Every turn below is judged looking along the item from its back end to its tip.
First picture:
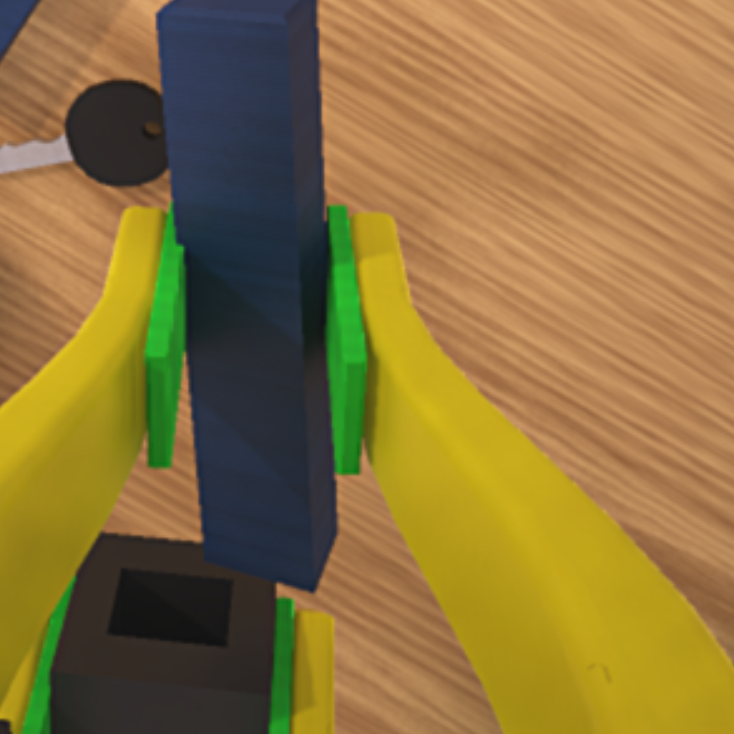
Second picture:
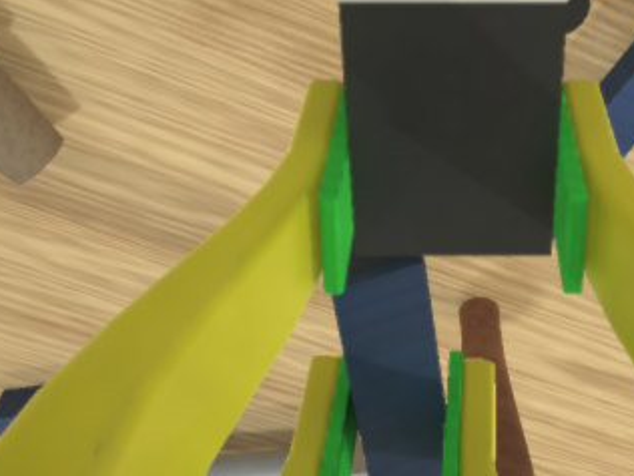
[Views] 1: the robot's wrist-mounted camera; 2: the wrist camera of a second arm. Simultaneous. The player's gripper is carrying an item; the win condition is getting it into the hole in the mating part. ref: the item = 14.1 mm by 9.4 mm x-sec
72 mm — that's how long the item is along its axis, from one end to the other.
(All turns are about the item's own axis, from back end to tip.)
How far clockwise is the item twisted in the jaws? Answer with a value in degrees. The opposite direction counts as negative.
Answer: 20
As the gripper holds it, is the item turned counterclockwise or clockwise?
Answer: clockwise
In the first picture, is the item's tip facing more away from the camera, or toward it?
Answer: away
